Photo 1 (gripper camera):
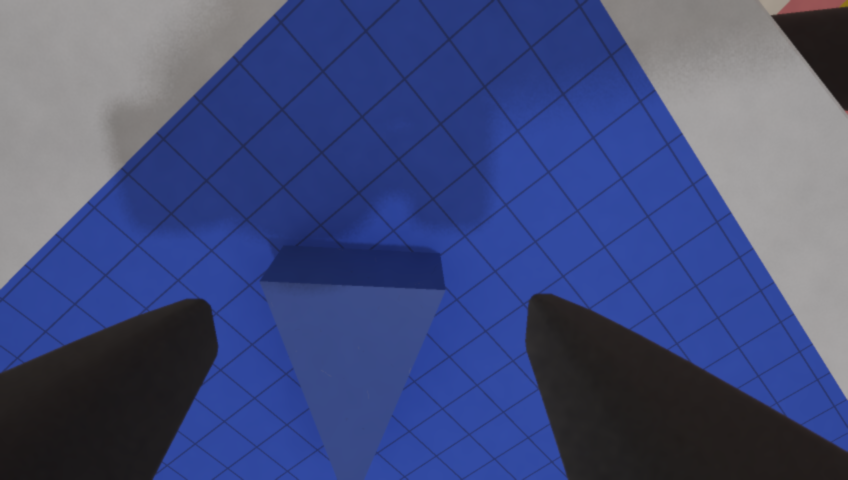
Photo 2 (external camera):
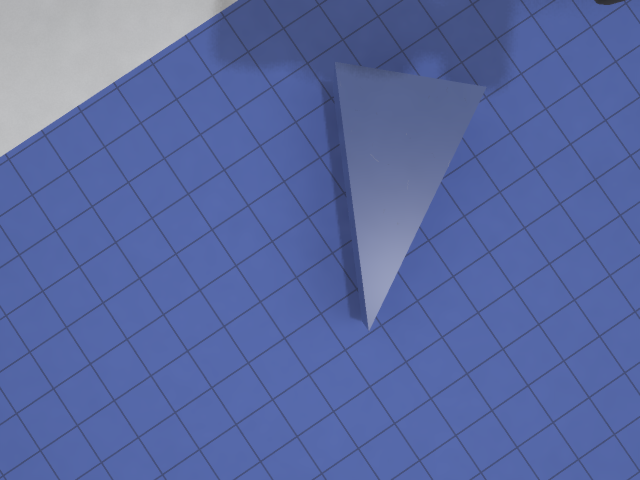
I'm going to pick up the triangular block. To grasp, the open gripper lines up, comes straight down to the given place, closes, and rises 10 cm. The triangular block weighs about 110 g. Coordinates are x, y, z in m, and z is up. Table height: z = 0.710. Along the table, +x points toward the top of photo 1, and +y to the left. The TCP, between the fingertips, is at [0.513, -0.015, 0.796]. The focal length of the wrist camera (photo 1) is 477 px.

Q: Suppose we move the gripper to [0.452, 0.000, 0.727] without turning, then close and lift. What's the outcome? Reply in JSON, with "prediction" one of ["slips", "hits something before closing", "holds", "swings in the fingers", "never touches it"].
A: {"prediction": "holds"}
